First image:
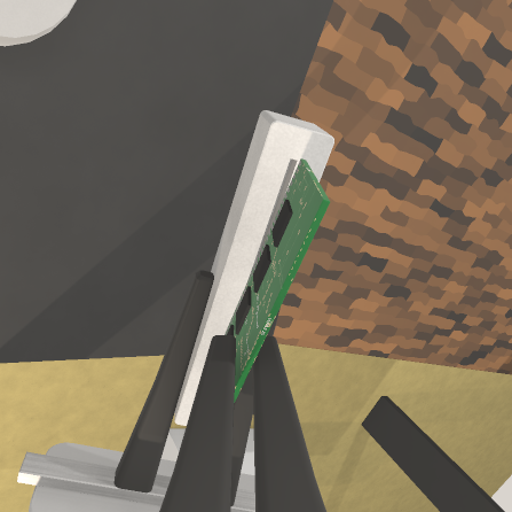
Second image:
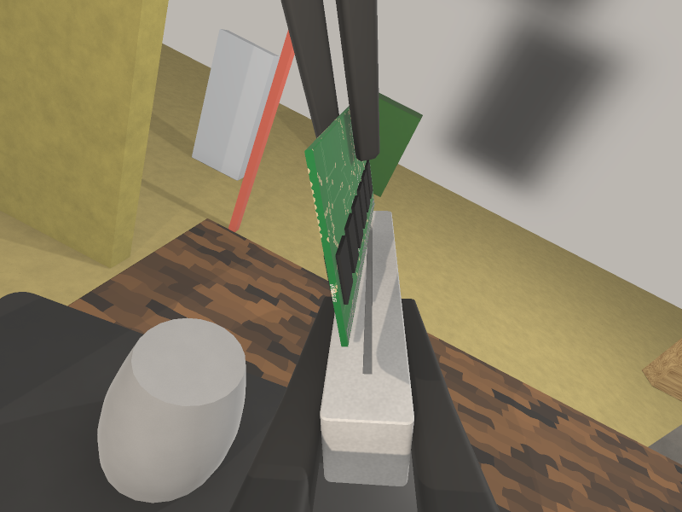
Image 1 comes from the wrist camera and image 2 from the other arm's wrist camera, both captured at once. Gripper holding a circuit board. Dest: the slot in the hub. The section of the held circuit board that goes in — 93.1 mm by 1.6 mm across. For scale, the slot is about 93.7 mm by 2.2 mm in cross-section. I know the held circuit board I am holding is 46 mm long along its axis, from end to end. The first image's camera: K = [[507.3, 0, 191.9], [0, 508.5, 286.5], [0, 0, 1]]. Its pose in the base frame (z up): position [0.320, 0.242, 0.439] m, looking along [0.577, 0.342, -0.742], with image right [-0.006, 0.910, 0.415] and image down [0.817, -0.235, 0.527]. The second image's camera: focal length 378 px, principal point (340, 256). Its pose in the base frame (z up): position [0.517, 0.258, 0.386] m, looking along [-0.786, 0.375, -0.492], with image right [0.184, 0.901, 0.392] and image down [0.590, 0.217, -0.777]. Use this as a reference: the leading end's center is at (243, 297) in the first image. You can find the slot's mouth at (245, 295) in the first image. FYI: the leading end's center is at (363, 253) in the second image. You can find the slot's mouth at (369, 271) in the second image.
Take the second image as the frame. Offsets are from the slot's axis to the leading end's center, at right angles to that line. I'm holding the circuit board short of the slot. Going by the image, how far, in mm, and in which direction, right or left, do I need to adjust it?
2.1 mm, right

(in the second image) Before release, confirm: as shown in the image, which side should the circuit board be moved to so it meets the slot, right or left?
Right

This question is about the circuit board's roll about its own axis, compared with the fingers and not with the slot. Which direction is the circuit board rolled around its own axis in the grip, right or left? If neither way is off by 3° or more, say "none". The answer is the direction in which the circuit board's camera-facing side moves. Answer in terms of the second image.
left

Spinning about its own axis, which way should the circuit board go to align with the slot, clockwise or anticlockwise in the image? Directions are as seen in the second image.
It should go anticlockwise.

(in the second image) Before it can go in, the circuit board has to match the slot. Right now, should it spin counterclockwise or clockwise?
counterclockwise

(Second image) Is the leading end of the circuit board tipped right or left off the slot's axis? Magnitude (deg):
right, 7°

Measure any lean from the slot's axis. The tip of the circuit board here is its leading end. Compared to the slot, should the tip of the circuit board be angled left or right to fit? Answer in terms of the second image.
Left.

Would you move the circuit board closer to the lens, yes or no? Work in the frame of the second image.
Yes

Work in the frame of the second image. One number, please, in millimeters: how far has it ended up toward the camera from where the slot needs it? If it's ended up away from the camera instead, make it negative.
-2.1 mm

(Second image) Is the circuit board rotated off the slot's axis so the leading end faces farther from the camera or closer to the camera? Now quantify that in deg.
closer, 1°

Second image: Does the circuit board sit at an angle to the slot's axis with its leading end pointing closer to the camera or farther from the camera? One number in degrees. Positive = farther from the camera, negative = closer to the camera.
-1

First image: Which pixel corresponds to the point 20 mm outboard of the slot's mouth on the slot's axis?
(253, 327)

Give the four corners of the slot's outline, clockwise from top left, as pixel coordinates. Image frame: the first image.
(288, 164), (295, 166), (211, 400), (206, 399)

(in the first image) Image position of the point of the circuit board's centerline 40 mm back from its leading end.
(242, 365)

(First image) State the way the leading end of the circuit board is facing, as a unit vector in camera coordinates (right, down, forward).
[0.09, -0.41, 0.91]

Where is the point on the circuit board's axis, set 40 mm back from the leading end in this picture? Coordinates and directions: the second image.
(347, 133)

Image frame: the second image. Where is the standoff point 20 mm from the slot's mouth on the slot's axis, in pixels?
(370, 217)

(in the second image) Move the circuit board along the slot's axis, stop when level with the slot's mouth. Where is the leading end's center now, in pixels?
(363, 268)

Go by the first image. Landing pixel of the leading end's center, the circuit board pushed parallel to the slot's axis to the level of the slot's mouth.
(241, 289)

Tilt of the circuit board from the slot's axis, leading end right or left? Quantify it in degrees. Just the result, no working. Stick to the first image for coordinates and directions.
right, 6°
